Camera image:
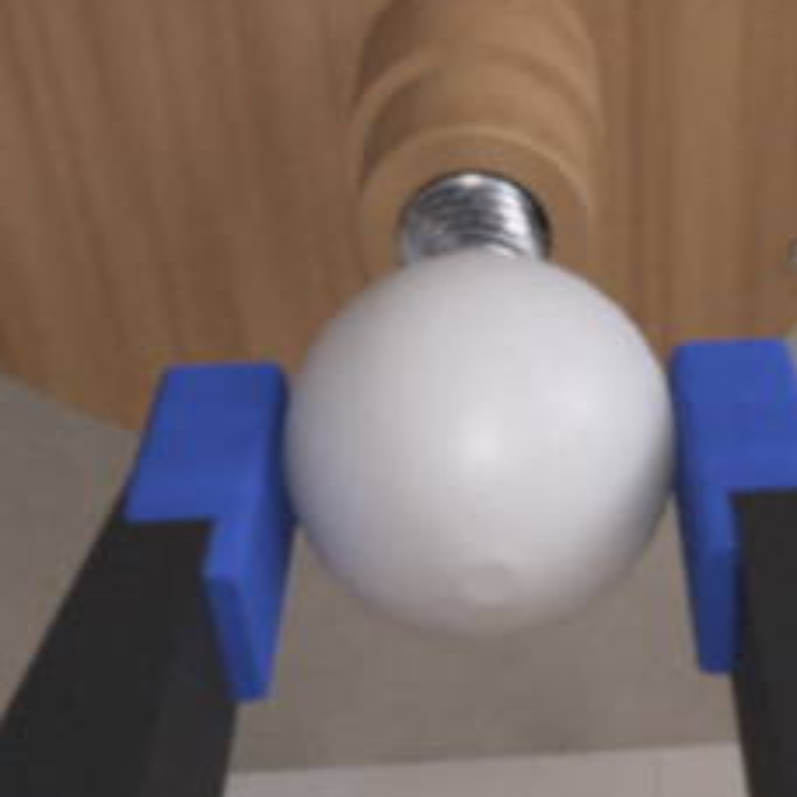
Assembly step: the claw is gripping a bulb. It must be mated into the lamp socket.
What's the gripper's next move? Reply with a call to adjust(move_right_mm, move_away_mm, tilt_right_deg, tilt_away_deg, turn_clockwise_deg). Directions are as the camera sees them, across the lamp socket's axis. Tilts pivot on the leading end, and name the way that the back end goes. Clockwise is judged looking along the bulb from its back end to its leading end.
adjust(0.4, 0.8, -3, -2, 0)
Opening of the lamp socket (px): (474, 239)
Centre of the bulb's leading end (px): (470, 234)
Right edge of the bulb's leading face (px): (540, 236)
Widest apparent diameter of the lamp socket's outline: 155 px
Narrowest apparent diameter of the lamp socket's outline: 133 px
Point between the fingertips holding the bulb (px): (483, 414)
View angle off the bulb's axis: 31.6 degrees
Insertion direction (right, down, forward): [-0.07, -0.59, 0.80]
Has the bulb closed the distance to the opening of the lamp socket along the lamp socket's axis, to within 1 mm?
Yes
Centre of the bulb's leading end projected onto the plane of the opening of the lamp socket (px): (470, 232)
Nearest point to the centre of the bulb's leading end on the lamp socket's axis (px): (474, 241)
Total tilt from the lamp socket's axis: 3.3 degrees
